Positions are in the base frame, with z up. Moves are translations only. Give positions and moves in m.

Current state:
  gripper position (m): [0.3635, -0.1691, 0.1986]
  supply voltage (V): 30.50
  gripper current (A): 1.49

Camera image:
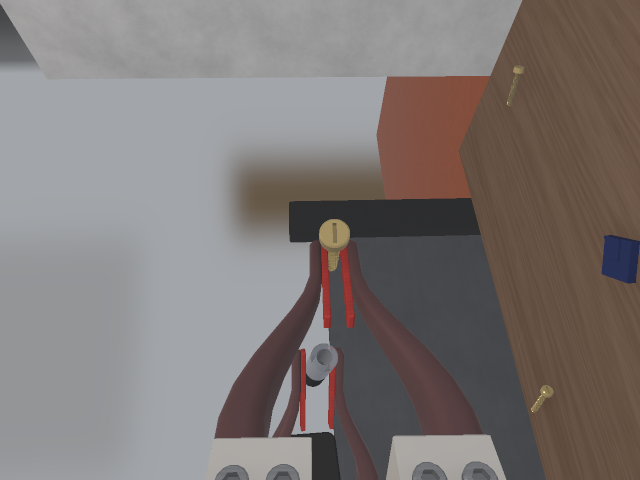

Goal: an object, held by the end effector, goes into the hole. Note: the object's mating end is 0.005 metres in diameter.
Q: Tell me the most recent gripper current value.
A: 1.49 A

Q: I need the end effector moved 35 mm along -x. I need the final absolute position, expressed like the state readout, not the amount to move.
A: [0.3285, -0.1691, 0.1986]
